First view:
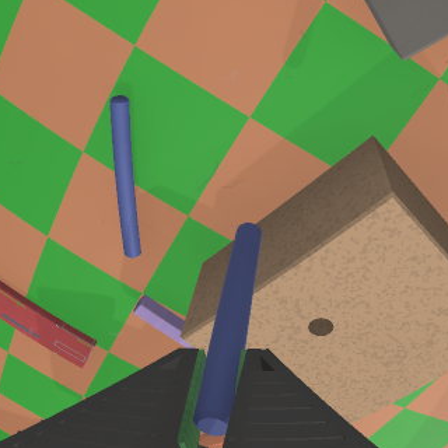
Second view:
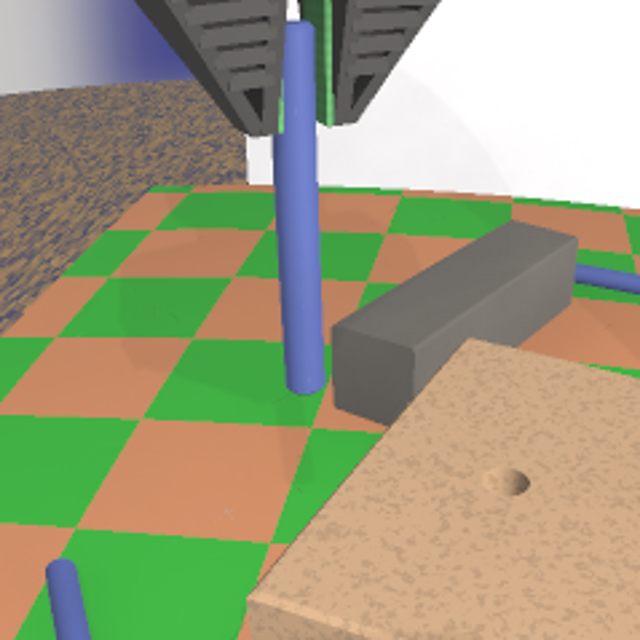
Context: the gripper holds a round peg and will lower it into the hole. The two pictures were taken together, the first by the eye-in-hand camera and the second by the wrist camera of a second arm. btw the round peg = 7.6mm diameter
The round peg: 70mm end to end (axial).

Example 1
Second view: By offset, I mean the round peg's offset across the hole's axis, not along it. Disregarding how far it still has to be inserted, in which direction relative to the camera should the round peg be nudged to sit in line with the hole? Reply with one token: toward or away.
toward

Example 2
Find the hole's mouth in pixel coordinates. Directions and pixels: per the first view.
[320, 327]

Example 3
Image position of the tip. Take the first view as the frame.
[249, 232]

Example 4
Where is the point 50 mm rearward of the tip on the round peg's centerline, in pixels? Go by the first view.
[226, 352]

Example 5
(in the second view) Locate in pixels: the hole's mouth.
[505, 481]

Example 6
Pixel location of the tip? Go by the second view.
[305, 388]

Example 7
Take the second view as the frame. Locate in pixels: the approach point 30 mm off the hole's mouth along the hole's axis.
[520, 324]

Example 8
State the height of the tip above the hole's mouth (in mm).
2.6 mm

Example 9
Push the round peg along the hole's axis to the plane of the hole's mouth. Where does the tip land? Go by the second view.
[306, 399]

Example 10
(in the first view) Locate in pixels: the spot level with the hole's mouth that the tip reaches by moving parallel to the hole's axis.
[250, 227]
